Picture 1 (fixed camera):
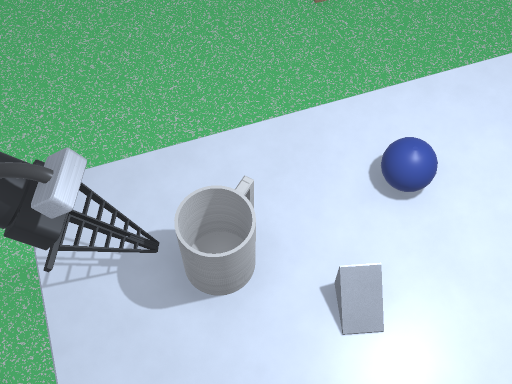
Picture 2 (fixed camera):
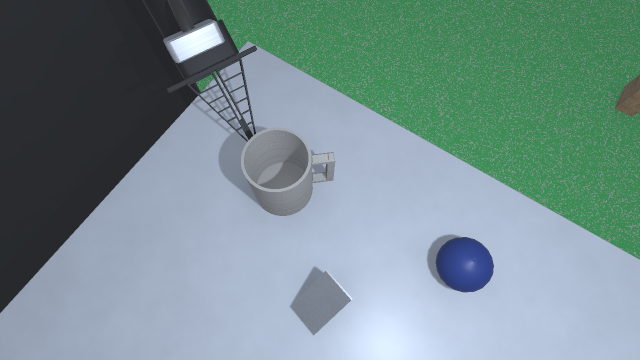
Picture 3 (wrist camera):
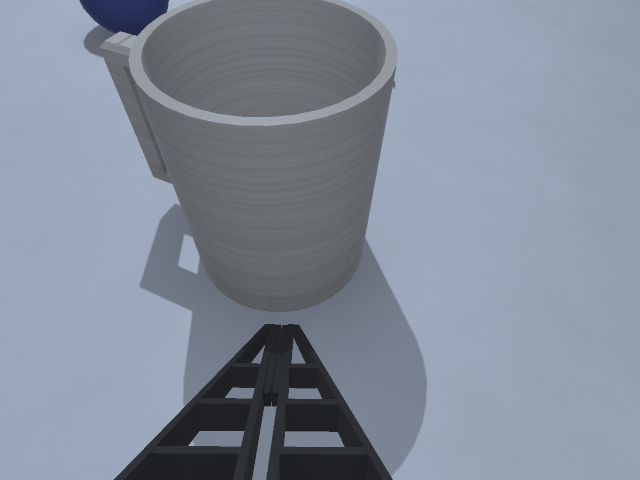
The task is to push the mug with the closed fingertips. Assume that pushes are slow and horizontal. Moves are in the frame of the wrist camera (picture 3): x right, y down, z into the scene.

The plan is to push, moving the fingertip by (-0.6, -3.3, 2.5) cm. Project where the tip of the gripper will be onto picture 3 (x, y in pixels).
(272, 232)

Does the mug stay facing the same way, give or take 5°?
Yes

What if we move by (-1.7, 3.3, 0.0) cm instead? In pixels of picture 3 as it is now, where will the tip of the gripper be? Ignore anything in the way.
(232, 427)

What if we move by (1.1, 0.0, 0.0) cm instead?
(314, 330)

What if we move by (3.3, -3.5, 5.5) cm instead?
(363, 230)
